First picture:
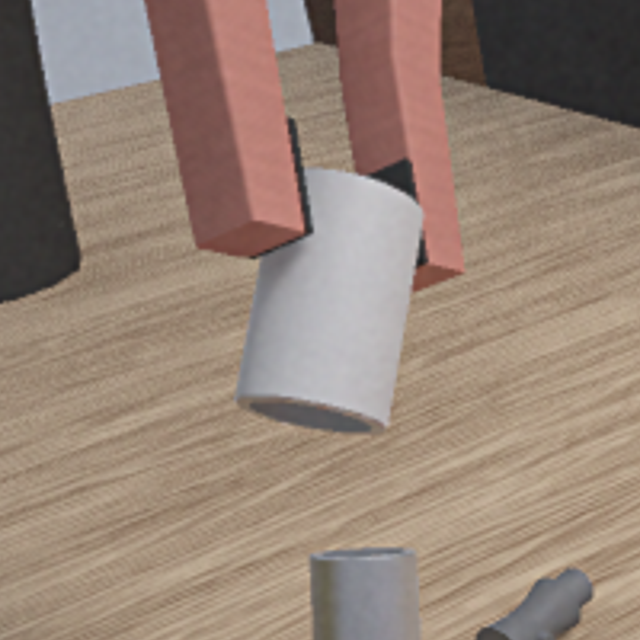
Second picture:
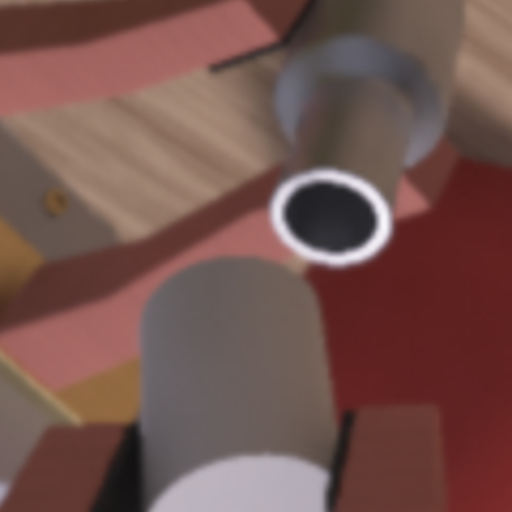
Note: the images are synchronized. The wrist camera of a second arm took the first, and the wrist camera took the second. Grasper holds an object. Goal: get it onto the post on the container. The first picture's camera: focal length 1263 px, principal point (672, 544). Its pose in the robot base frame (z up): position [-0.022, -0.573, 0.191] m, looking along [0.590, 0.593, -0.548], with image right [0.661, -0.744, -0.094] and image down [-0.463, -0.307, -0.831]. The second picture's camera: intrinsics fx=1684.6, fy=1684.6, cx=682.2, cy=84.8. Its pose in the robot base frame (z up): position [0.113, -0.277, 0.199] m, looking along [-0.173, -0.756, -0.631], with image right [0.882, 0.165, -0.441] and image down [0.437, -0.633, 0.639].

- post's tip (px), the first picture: (363, 552)
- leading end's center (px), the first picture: (311, 417)
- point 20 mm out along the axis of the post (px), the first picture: (357, 400)
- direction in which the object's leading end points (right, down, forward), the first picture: [-0.14, 0.98, -0.13]
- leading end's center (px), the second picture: (230, 319)
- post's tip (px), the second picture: (330, 218)
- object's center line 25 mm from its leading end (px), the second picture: (245, 494)
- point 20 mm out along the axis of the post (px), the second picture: (299, 335)
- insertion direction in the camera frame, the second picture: [0.00, -0.57, 0.82]
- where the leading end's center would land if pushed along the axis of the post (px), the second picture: (263, 216)
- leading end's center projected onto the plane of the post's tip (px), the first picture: (317, 558)

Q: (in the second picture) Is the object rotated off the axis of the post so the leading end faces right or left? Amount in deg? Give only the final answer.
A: left, 15.0°

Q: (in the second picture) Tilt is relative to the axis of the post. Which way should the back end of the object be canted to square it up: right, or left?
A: It should be canted left.

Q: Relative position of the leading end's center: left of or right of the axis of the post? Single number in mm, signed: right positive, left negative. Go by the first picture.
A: -5.8

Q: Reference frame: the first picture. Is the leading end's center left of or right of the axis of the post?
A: left
